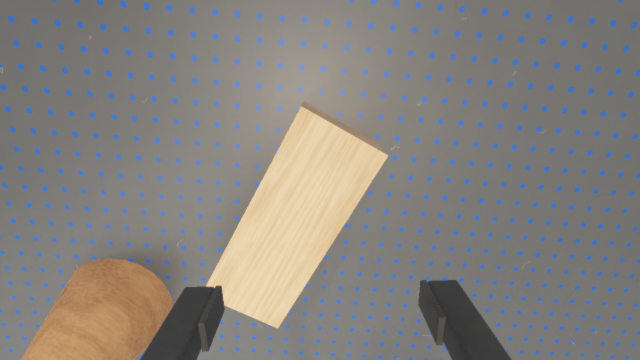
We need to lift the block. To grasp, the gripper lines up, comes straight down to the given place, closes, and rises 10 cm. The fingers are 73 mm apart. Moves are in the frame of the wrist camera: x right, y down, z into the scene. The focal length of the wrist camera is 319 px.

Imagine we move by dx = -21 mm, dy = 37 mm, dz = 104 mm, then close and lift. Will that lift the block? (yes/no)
no

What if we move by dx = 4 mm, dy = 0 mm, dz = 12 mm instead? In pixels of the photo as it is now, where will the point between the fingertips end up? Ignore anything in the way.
[331, 284]

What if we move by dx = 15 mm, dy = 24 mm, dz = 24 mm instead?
[354, 327]

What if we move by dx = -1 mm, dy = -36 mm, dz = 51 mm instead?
[318, 193]

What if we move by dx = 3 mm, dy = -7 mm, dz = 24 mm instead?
[327, 260]

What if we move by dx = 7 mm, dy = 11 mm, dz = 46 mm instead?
[335, 283]

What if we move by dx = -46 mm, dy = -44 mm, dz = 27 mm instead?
[219, 177]

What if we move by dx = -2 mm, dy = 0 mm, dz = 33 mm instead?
[317, 270]

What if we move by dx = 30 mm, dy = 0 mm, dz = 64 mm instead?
[372, 254]
